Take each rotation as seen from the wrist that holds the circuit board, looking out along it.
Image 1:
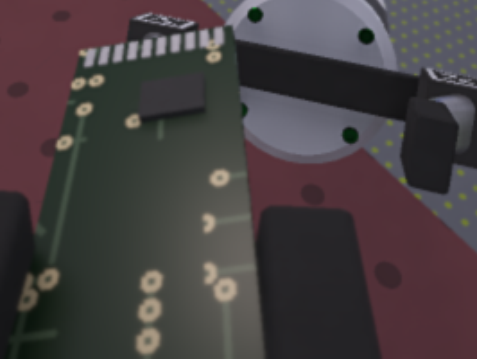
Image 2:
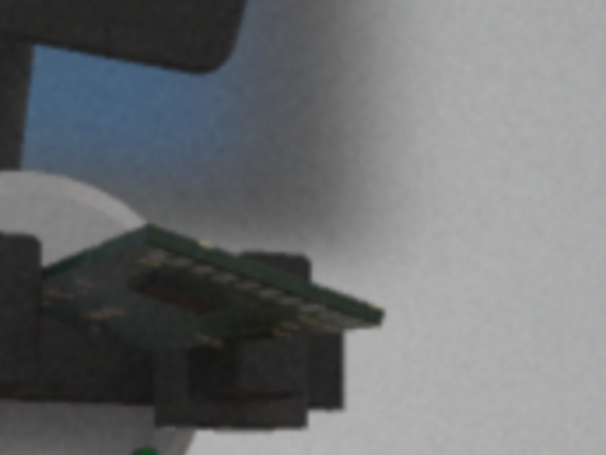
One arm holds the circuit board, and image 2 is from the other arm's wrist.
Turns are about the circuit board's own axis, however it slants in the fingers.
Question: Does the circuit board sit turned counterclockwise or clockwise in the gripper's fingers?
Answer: Counterclockwise
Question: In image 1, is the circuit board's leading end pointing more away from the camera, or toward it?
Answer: Away
